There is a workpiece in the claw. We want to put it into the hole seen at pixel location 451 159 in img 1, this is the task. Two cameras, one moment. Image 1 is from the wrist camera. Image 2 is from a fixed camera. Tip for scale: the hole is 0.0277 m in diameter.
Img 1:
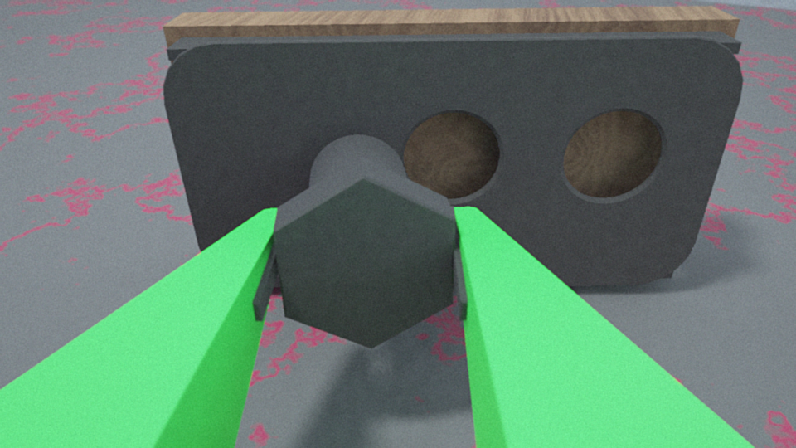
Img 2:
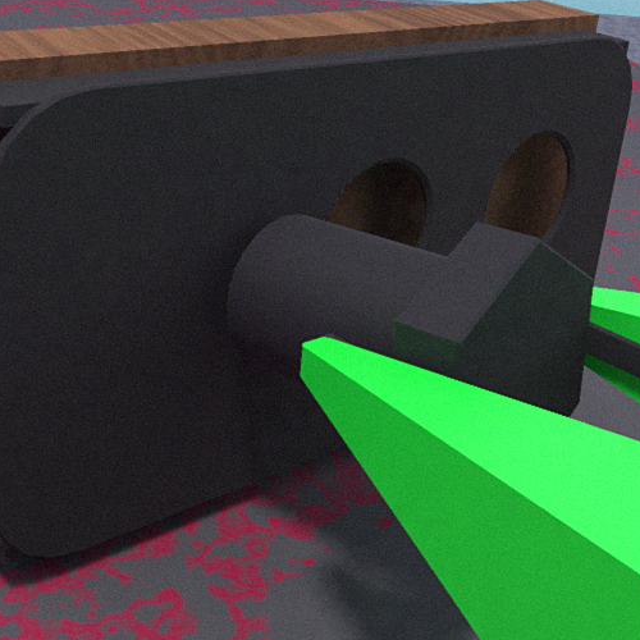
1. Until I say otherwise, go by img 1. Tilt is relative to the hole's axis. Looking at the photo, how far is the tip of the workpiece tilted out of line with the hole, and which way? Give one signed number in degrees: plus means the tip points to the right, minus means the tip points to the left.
-7°
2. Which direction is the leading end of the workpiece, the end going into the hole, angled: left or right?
left
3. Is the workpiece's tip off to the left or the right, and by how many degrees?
The left, 7°
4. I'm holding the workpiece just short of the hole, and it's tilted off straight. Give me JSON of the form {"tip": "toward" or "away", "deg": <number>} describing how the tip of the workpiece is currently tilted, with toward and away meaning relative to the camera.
{"tip": "away", "deg": 5}
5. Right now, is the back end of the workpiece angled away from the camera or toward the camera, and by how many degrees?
Toward the camera, 5 degrees
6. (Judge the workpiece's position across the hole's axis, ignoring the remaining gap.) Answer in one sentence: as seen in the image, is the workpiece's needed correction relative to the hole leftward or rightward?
Its needed correction is rightward.
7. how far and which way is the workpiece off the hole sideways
27 mm left
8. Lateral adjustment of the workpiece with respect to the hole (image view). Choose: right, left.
Right
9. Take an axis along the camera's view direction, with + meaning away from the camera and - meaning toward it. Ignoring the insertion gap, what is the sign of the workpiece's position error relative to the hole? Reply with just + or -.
+
